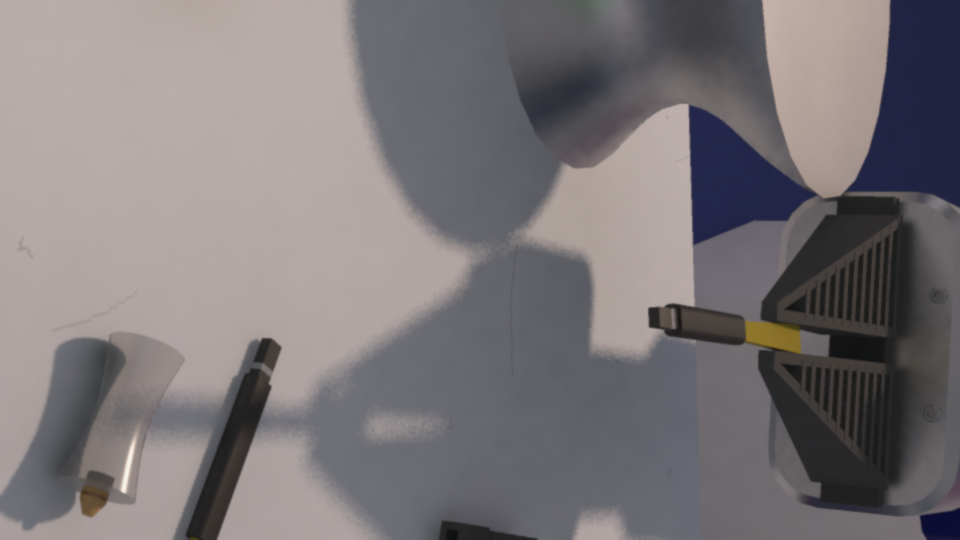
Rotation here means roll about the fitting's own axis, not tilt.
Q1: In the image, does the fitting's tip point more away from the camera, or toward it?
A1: toward
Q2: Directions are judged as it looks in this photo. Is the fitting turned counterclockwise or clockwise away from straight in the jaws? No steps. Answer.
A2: counterclockwise
